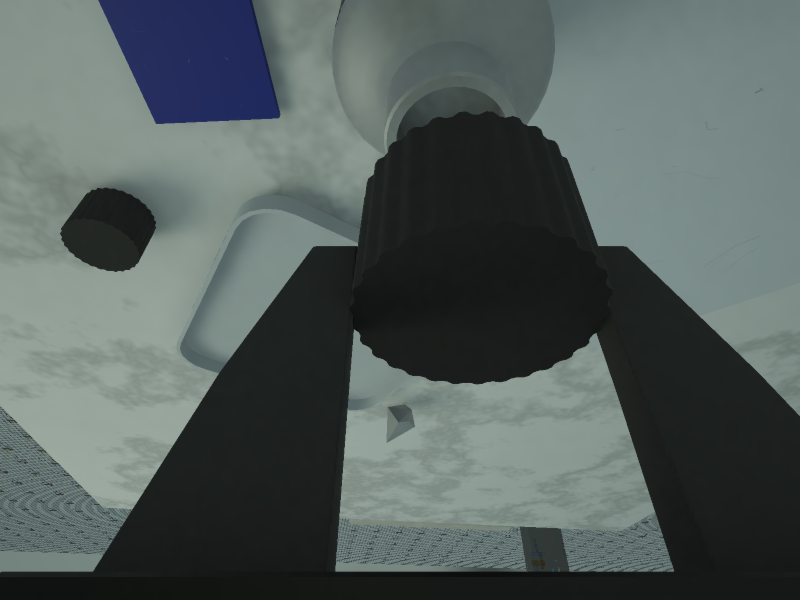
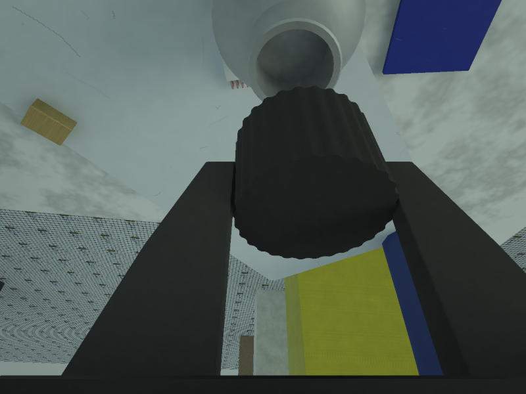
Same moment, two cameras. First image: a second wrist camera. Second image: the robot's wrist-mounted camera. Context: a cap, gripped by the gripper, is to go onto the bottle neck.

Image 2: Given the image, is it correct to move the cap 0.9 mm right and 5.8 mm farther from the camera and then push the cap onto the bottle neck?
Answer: Not yet. That move goes the wrong way. Tilt the cap's back end 2 degrees left, pivoting on its leading end. Move the cap 0.9 mm right and 5.8 mm closer to the camera. Then slide it straight on.
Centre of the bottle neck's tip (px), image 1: (452, 142)
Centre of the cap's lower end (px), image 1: (466, 208)
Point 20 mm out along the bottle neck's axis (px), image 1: (459, 194)
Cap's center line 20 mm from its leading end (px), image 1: (474, 293)
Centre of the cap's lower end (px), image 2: (301, 146)
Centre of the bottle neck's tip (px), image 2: (294, 70)
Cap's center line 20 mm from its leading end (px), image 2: (311, 200)
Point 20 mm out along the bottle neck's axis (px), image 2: (298, 103)
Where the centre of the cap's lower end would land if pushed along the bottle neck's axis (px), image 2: (293, 87)
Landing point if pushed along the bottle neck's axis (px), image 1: (453, 118)
